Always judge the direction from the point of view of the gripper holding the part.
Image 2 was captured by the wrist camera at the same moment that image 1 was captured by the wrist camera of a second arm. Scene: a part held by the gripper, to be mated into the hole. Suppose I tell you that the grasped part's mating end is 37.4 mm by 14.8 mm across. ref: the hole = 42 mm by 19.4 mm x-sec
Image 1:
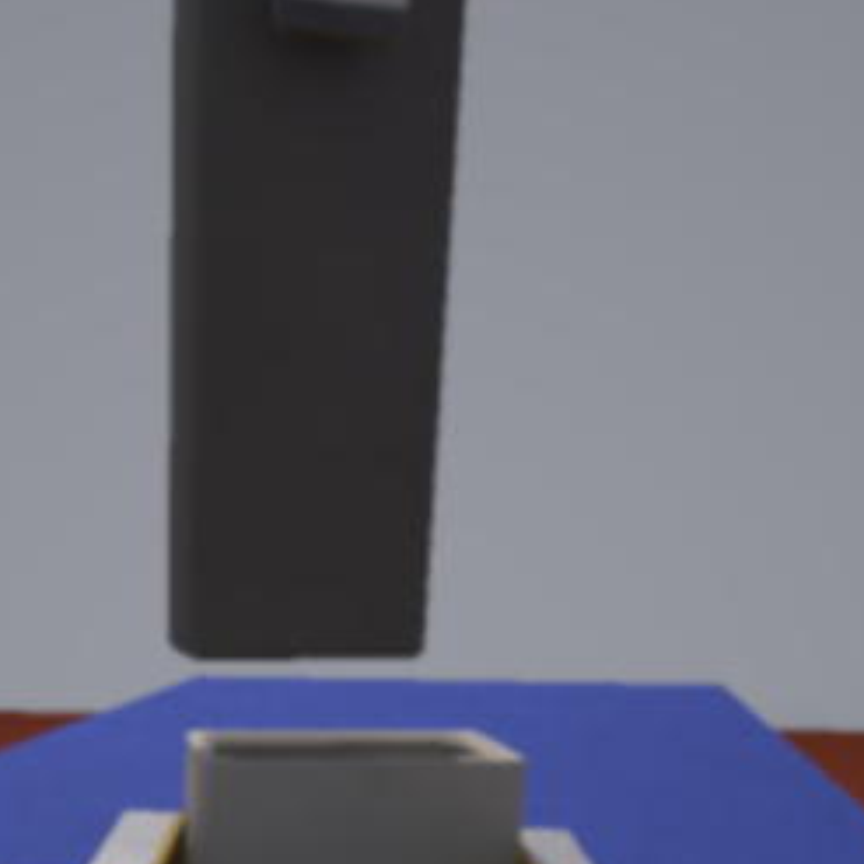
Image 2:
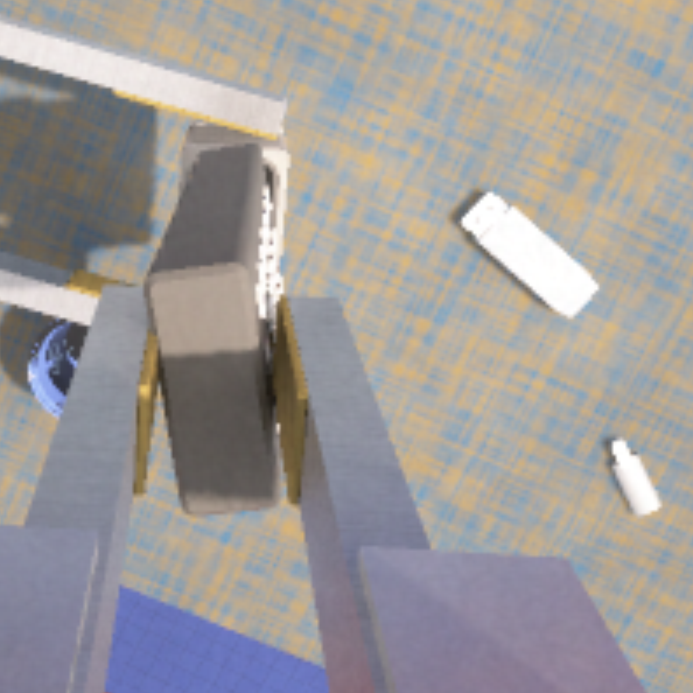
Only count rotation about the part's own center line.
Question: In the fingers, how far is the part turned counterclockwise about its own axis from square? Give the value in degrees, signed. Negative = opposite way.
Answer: 12
